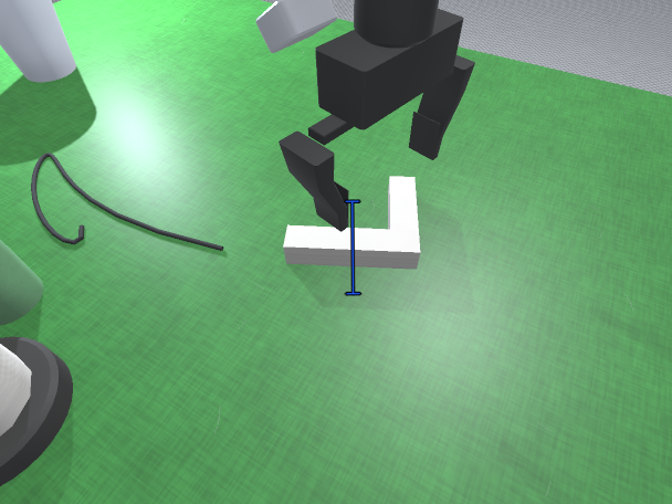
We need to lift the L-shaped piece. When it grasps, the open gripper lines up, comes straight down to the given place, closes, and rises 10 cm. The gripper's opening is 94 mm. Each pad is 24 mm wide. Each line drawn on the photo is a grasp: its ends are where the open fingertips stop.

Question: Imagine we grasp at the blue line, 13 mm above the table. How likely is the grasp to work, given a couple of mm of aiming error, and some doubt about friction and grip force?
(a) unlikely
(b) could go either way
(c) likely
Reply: c
